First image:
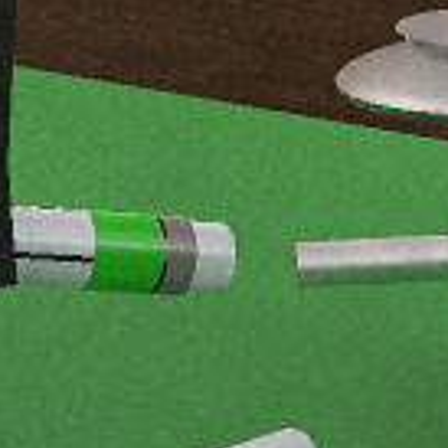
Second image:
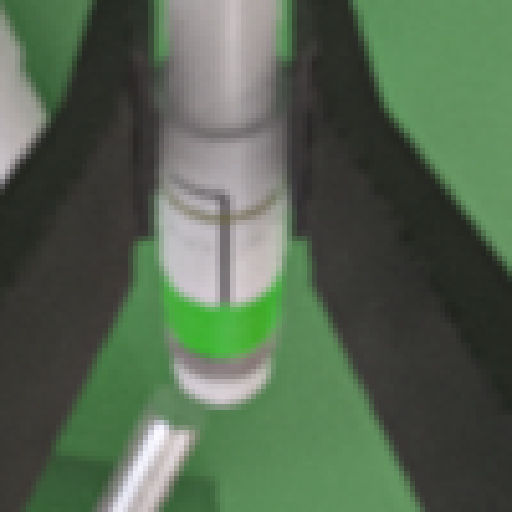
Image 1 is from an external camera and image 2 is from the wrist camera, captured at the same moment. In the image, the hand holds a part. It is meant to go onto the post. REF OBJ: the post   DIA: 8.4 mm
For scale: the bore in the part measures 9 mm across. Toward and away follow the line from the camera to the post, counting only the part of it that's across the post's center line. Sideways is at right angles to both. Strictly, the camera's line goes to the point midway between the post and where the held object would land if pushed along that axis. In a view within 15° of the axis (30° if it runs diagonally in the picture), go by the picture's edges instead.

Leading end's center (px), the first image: x=220, y=258
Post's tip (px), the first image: x=295, y=266
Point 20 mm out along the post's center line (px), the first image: x=186, y=271
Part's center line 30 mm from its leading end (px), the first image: x=69, y=249
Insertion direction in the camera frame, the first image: [0.99, -0.03, 0.12]
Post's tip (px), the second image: x=179, y=407
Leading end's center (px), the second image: x=222, y=362
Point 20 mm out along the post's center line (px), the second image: x=223, y=320
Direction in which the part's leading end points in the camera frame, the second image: [0.00, 0.62, 0.78]
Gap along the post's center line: 13.5 mm
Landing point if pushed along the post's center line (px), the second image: x=192, y=418
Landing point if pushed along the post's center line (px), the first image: x=293, y=254

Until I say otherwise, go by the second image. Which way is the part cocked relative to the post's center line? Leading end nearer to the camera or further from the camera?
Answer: Further

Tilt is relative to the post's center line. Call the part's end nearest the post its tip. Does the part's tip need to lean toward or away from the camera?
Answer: It needs to lean toward the camera.

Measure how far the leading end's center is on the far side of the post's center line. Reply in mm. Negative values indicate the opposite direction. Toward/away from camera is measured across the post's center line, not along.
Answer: -0.7

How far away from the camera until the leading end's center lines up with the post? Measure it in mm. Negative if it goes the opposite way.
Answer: 0.7

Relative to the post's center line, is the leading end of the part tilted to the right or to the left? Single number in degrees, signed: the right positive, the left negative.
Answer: 12

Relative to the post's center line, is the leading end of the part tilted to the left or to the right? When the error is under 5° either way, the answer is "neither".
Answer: Right
